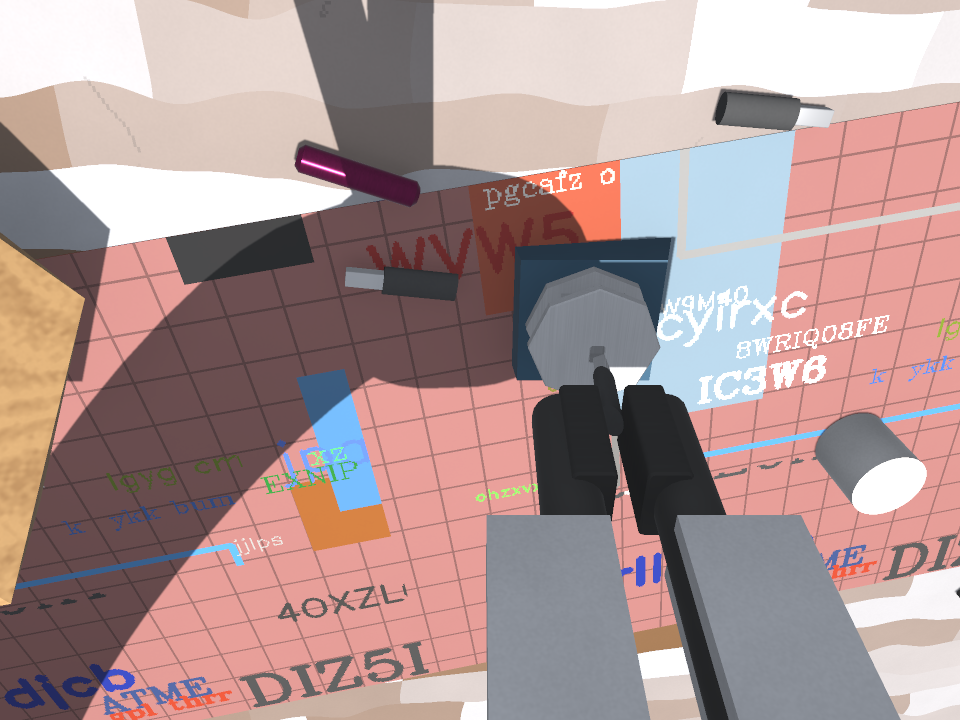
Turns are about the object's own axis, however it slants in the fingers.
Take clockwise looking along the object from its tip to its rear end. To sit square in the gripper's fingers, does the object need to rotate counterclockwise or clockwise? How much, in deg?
Counterclockwise, 23 deg

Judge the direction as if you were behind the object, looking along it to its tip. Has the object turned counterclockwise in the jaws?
Yes

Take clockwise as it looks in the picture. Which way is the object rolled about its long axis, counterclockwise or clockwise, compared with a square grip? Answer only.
Counterclockwise
